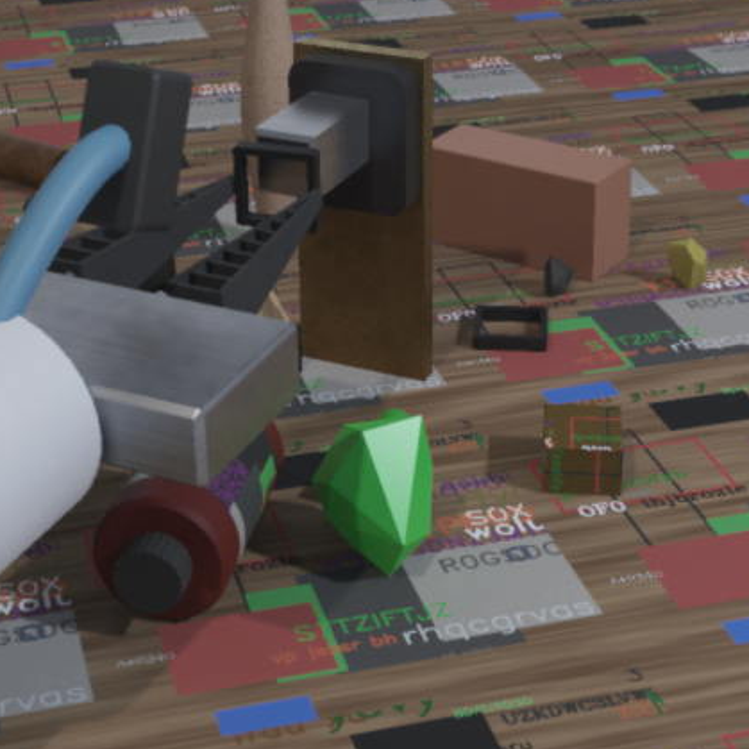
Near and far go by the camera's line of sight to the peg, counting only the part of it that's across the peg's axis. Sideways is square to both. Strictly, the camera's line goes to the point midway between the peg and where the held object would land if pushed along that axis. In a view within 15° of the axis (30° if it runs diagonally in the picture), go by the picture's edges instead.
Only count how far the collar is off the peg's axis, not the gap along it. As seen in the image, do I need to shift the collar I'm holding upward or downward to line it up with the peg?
upward
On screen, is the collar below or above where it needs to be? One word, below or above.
below
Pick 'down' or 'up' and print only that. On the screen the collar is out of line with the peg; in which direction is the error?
down
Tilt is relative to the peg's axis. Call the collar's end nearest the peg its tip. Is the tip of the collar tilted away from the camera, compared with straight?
Yes
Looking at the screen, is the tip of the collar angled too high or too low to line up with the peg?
Too high
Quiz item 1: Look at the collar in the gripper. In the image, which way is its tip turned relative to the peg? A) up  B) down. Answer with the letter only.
A
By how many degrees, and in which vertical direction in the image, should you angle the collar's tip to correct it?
6° down
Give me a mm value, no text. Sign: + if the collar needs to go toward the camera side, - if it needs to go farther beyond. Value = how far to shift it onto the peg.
4
